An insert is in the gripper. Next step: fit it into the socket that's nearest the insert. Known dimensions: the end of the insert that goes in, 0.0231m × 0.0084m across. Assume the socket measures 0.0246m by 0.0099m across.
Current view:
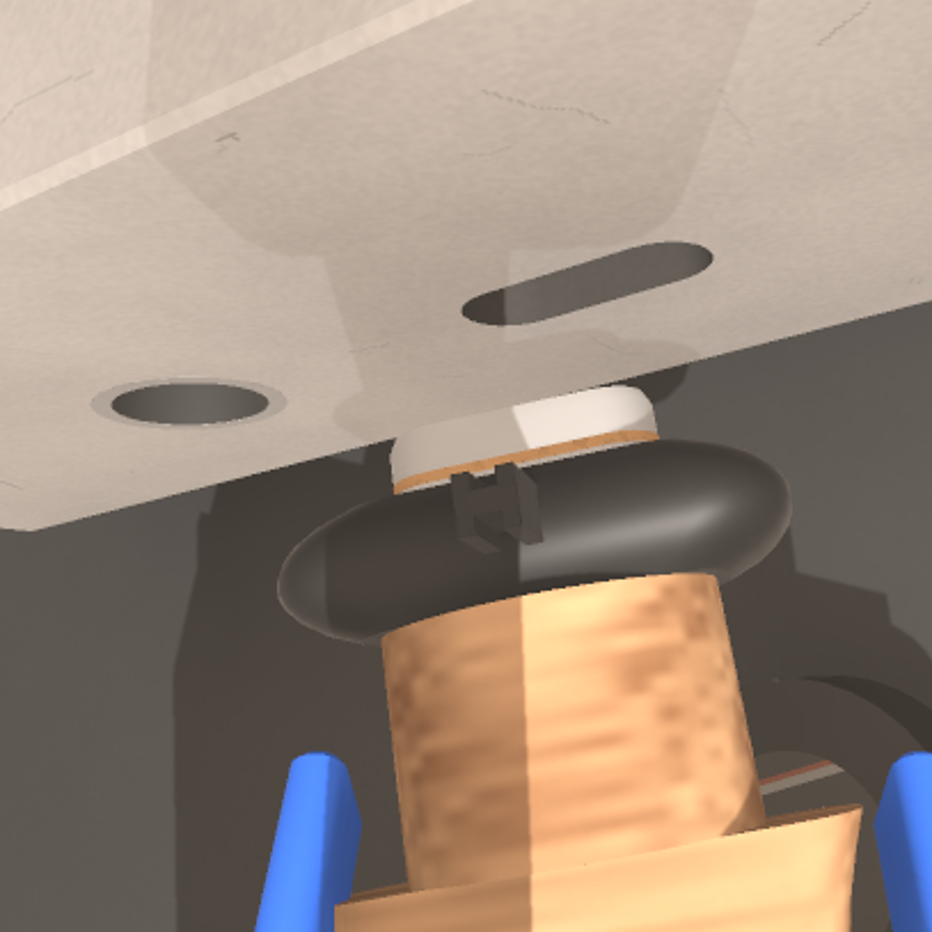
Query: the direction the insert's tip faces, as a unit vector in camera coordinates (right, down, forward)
[-0.17, -0.93, 0.33]
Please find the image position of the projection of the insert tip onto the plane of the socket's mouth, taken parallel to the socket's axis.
(508, 295)
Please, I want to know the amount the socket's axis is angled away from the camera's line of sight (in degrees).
69°
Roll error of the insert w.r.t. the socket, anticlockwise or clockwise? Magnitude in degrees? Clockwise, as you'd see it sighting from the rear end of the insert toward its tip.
Clockwise, 20°
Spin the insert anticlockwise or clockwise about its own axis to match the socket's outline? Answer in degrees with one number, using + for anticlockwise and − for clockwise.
20
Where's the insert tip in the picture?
(518, 419)
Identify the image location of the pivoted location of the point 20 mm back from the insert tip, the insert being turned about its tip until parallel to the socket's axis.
(539, 656)
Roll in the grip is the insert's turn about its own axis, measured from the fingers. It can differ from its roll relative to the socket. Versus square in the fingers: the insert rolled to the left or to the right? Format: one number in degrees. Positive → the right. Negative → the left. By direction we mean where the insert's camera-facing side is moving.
-9
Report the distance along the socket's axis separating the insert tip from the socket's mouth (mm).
11.5 mm
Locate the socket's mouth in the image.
(583, 286)
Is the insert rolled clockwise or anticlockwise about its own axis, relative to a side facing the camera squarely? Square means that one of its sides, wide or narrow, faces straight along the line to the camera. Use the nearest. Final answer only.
Anticlockwise
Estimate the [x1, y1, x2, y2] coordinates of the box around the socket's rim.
[461, 241, 712, 325]
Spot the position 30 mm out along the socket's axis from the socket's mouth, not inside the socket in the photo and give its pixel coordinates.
(620, 628)
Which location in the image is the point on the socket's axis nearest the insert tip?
(596, 410)
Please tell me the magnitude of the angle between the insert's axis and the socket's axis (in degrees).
4°
